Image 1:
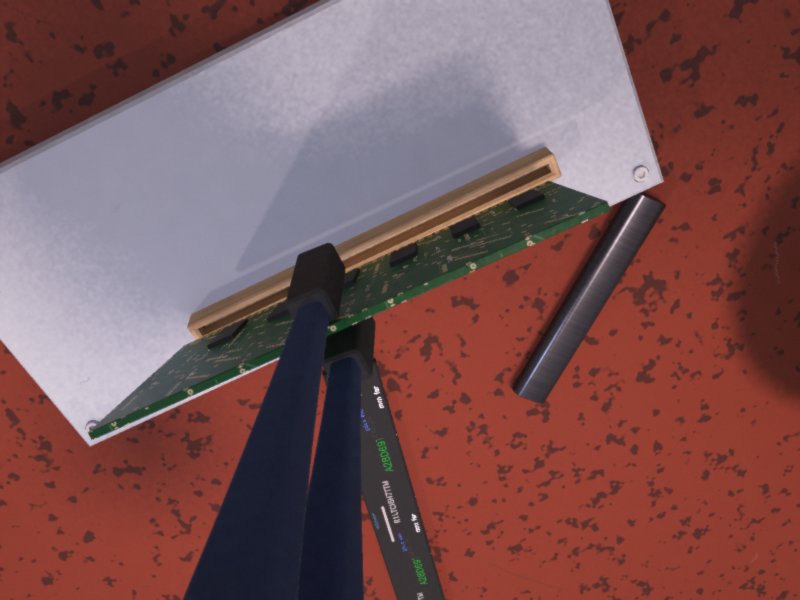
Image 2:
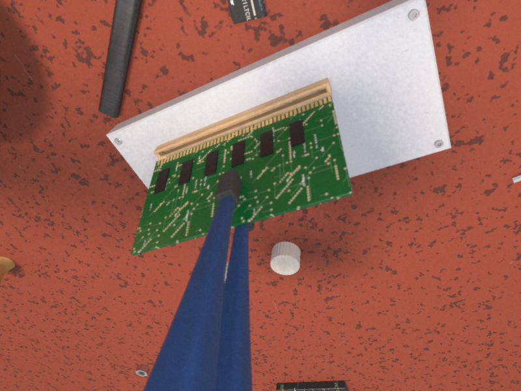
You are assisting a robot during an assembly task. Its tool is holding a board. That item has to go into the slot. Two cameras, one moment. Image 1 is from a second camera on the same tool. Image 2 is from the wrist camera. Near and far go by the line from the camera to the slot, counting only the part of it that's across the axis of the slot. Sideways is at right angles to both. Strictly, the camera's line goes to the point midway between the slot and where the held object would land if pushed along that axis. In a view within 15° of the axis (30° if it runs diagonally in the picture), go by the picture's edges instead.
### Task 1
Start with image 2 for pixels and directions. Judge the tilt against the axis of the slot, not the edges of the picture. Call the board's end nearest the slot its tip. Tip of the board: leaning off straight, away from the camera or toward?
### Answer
Toward

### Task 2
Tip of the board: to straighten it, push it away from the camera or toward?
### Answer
Away

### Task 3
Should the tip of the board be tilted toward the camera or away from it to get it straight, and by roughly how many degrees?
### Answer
Away from the camera, 10°

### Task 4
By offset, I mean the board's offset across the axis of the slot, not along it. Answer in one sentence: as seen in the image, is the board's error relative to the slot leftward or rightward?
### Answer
Its error is rightward.

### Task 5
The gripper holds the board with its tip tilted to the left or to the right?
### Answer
The tip is tilted to the left.

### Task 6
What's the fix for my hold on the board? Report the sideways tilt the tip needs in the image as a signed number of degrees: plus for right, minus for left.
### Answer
12°

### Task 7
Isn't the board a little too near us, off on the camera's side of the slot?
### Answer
Yes
